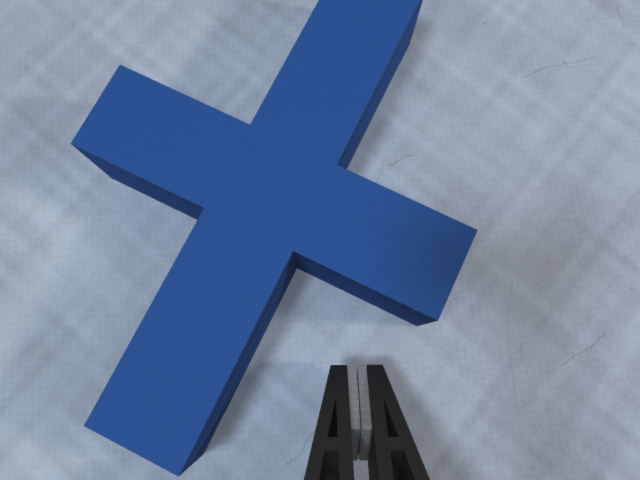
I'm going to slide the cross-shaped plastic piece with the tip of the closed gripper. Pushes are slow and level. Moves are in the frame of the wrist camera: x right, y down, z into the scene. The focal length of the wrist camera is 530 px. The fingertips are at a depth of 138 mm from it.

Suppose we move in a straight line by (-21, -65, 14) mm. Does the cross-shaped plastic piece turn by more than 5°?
Yes

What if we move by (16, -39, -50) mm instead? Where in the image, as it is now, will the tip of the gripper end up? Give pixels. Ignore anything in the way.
(474, 230)
